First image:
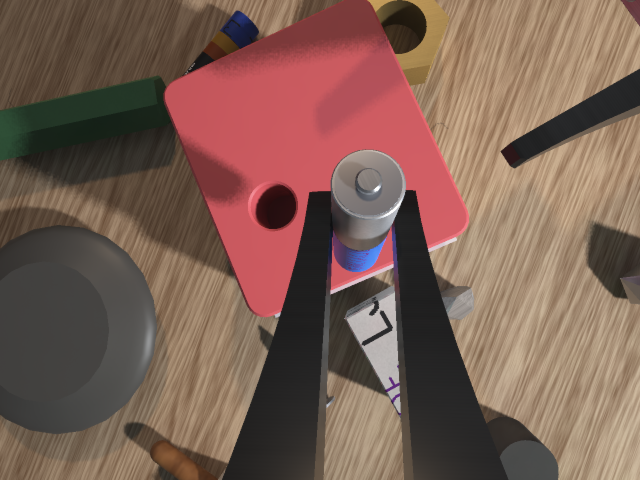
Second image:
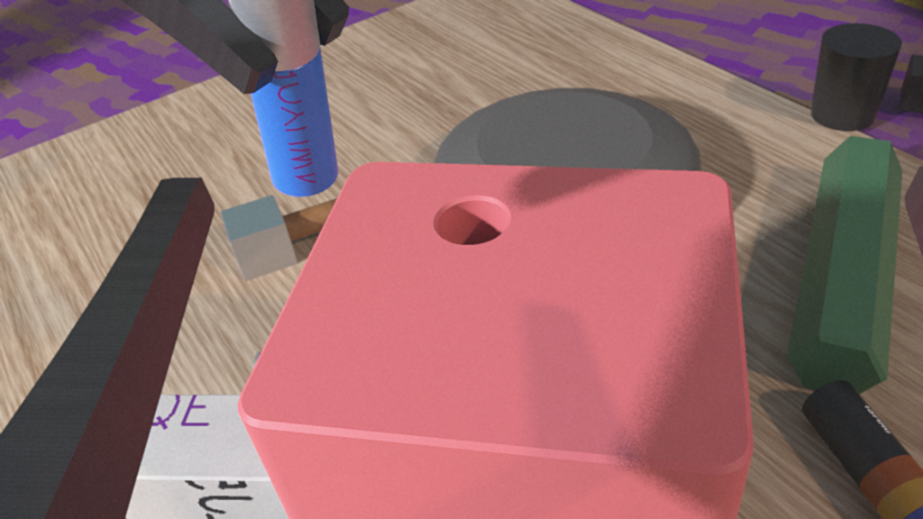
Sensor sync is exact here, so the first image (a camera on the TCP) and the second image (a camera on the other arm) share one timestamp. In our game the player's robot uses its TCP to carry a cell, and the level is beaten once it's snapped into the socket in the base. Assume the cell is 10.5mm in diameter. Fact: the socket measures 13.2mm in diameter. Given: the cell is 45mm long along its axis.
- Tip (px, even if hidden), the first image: (356, 250)
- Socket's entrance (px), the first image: (272, 205)
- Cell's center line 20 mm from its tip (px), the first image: (360, 227)
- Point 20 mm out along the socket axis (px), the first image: (256, 195)
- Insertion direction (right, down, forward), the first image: [0.09, 0.06, 0.99]
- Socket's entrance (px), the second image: (472, 219)
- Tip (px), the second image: (305, 174)
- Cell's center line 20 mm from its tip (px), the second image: (285, 70)
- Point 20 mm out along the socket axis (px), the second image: (460, 128)
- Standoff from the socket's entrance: 21.6 mm
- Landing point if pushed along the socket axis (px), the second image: (334, 273)
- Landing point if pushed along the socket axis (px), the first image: (357, 252)

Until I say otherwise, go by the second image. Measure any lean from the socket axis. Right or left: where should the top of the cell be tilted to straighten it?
left

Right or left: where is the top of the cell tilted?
right

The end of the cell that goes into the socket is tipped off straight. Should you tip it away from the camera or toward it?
toward

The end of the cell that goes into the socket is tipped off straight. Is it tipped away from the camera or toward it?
away

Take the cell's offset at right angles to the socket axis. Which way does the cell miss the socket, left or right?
left

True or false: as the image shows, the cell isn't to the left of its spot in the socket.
False

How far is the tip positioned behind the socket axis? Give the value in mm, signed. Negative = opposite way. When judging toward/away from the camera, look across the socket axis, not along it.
-7.4

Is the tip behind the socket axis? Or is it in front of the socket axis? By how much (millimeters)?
7.4 mm in front

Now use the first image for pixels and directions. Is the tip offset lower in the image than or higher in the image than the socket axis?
Lower

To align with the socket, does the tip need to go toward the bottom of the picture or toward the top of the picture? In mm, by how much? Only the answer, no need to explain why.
13.5 mm up
